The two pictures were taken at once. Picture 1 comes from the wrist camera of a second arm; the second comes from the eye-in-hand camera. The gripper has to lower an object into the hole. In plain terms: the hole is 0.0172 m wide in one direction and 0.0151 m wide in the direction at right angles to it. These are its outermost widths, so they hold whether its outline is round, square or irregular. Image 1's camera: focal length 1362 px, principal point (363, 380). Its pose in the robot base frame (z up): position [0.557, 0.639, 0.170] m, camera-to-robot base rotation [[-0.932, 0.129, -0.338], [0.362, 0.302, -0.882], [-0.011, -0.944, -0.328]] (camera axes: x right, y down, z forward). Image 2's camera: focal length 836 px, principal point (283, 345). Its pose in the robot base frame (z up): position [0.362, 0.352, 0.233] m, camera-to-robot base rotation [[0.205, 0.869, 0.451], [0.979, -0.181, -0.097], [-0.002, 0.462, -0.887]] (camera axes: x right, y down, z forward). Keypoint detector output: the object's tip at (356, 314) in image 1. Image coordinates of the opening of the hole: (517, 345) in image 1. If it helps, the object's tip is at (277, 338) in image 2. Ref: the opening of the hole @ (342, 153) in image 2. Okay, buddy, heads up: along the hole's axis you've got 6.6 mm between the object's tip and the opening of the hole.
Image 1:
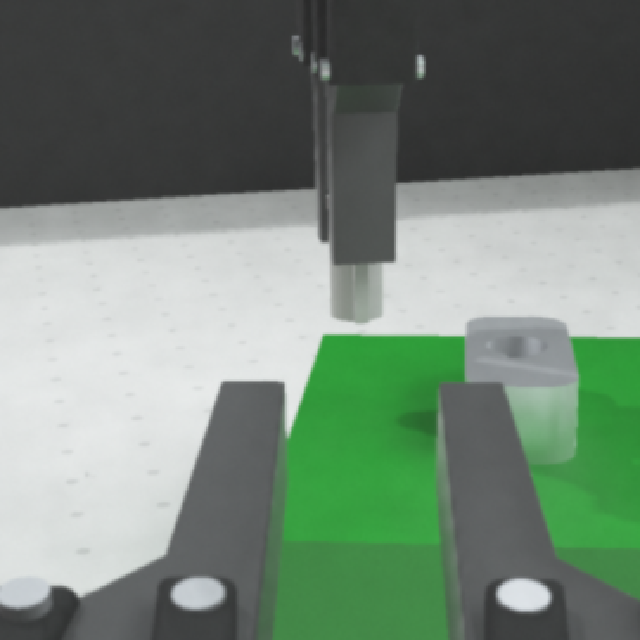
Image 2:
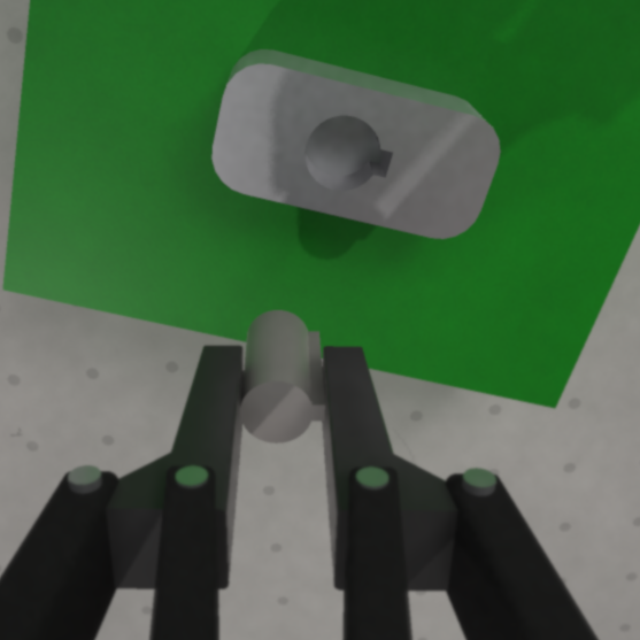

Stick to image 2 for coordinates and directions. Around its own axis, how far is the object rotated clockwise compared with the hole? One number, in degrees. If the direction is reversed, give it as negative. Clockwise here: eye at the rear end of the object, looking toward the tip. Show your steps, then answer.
Across its tip, its midline runs from (241, 338) to (313, 338)
Matched to the hole, that would run from (242, 330) to (312, 345)
So it's rolled about 13° counterclockwise
Answer: -13
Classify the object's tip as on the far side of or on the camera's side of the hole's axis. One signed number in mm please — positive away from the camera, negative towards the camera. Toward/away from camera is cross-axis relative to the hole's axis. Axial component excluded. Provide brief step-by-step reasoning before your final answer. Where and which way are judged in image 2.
Image 2: tip at (277, 338), hole at (342, 153)
Image 1: tip at (356, 314), hole at (517, 345)
Let g be the gap along the axis, d the offset away from image 2's camera, and s the offset to the right in image 2
s ≈ -15.9 mm
In image 2 it looks 33.8 mm out along the axis: 0.26 g + 0.95 d + 0.17 s = 33.8
In image 1 it looks 6.9 mm out along the axis: 0.95 g - 0.11 d - 0.28 s = 6.9
Solving: g = 6.8 mm, d = 36.6 mm
Answer: +36.6
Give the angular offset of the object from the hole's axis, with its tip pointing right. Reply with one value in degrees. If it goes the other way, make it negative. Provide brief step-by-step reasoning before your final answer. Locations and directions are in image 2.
Tip at (277, 338)
20 mm back along its center line: (277, 385)
If it were straight, that would be at (277, 385)
The difference has a component of 0.0 px right
At about 5.21 px/mm, that's 0.0 / 5.21 = 0.0 mm
Its rear end leans asin(0.0 / 20) = 0° that way
Answer: 0
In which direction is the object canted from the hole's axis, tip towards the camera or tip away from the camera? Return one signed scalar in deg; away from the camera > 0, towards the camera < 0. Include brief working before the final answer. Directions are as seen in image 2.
If it were straight, the object would be seen about 27° from end-on
It's seen about 27° from end-on
Its rear end leans 27 - 27 = 0°
Answer: 0
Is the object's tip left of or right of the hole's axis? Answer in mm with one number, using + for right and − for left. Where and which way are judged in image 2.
-15.9
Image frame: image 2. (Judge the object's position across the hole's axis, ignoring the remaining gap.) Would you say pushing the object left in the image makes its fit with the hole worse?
Yes
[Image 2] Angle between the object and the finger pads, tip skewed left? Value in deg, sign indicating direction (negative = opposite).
0
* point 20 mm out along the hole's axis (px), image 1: (519, 266)
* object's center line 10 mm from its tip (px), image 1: (356, 275)
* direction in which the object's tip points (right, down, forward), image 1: [0.01, 0.94, 0.33]
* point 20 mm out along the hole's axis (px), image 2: (349, 183)
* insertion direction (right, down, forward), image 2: [0.00, -0.46, 0.89]
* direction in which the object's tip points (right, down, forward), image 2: [0.00, -0.46, 0.89]
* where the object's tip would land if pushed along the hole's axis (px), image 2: (278, 324)
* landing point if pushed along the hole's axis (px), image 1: (357, 339)
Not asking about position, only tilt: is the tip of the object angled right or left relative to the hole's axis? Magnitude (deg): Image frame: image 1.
0°
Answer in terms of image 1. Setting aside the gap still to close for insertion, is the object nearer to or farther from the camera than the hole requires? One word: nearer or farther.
farther
